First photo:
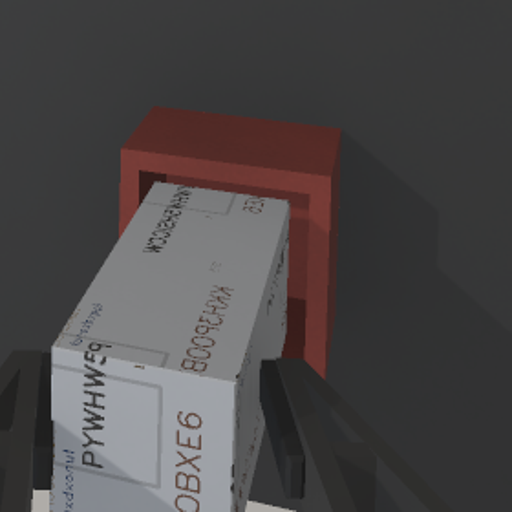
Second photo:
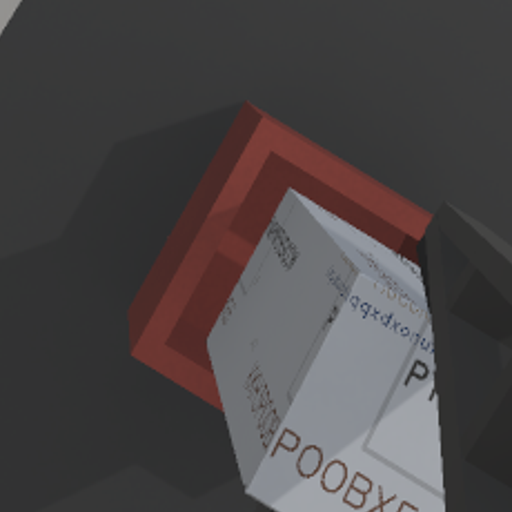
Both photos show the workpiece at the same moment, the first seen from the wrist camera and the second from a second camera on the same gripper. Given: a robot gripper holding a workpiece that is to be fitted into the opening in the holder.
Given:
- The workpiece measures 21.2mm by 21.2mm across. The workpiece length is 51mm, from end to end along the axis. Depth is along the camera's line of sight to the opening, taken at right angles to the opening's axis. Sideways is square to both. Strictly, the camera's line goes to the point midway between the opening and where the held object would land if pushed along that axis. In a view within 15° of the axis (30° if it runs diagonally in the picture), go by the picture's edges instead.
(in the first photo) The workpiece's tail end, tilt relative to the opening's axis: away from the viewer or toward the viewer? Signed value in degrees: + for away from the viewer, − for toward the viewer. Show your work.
If it were straight, the workpiece would be seen about 27° from end-on
It's seen about 27° from end-on
Its tail end leans 27 - 27 = 0°
=> 0
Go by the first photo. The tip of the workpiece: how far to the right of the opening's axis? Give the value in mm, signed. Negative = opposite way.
-0.6
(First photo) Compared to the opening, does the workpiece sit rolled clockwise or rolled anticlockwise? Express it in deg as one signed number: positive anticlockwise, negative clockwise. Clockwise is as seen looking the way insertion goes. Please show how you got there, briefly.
Across its leading end, its midline runs from (154, 246) to (288, 267)
Matched to the opening, that would run from (154, 246) to (288, 267)
So it's rolled about 0°
=> 0
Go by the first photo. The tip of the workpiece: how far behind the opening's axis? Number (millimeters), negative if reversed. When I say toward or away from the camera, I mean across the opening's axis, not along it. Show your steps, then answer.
The first photo: leading end at (219, 256), opening at (220, 265)
The second photo: leading end at (317, 305), opening at (307, 299)
Let g be the gap along the axis, d the offset away from the first photo's camera, and s the offset to the right in the first photo
s ≈ -0.6 mm
In the first photo it looks -1.2 mm out along the axis: 0.46 g + 0.89 d = -1.2
In the second photo it looks 1.3 mm out along the axis: 0.26 g - 0.96 d + 0.13 s = 1.3
Solving: g = 0.1 mm, d = -1.4 mm
=> -1.4
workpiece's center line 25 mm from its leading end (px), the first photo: (186, 338)
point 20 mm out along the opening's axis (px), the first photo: (195, 329)
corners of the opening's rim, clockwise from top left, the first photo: (139, 170), (309, 194), (304, 364), (135, 333)
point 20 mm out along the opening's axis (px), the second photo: (333, 342)
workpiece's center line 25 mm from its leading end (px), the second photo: (352, 360)
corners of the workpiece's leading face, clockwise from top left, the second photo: (288, 187), (426, 271), (347, 428), (205, 340)
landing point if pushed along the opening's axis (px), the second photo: (317, 305)
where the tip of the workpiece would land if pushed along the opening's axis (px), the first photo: (219, 256)
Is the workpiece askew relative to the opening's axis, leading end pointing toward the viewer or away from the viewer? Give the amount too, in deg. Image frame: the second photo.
0°
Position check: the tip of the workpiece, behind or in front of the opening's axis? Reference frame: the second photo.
behind
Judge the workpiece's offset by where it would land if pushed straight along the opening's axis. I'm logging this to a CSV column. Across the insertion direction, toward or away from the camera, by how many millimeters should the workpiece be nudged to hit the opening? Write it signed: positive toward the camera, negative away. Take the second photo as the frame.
1.3
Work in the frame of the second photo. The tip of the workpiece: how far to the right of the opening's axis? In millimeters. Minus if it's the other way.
0.7
